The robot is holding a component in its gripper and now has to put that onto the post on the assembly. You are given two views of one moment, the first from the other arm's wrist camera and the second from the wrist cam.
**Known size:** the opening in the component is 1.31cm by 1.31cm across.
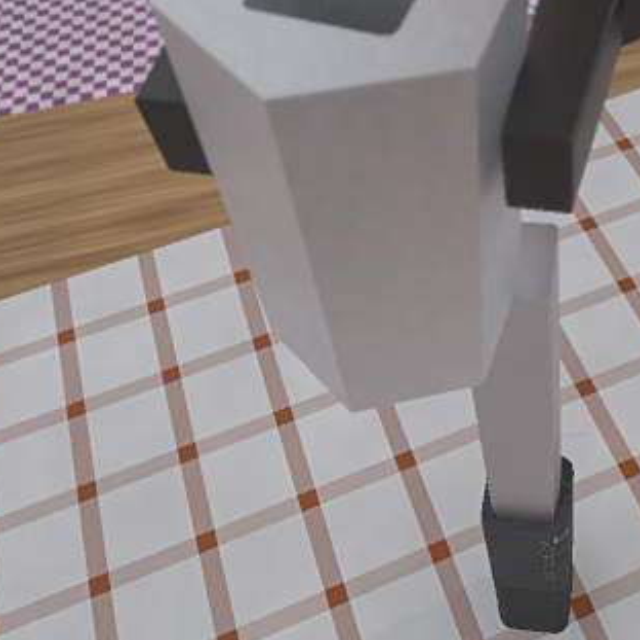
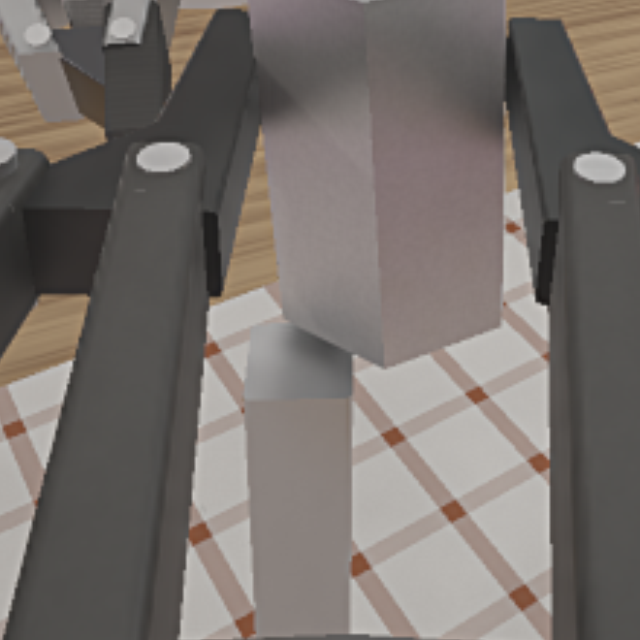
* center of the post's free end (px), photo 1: (507, 257)
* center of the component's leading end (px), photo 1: (398, 306)
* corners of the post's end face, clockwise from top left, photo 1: (468, 217), (559, 224), (549, 299), (452, 291)
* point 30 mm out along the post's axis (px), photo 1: (492, 84)
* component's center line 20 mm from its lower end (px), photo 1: (381, 201)
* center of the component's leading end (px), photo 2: (398, 282)
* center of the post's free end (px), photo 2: (300, 359)
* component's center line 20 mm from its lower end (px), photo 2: (392, 153)
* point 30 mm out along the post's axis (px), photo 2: (296, 150)
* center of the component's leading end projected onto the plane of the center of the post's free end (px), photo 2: (397, 297)
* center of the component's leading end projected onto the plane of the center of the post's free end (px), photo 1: (401, 317)
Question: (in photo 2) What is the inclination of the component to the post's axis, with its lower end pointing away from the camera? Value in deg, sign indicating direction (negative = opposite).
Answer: 0
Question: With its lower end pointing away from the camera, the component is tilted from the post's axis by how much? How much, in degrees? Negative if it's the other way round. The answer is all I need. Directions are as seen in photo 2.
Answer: 0
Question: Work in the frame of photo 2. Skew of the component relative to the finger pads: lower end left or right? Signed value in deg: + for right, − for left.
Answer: +4
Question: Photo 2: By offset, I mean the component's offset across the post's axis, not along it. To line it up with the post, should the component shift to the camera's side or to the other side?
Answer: the camera's side
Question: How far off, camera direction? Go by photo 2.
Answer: 11.0 mm too far from the camera.
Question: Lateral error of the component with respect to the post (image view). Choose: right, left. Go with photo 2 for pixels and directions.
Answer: Right
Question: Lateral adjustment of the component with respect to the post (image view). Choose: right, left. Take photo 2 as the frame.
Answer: Left
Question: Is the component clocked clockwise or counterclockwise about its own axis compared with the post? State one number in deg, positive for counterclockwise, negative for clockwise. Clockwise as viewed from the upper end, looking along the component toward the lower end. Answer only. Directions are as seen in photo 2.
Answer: -8
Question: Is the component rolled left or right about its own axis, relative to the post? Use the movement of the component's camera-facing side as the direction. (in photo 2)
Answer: left
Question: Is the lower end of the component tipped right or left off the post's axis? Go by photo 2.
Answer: right
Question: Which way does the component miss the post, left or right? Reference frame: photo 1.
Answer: left
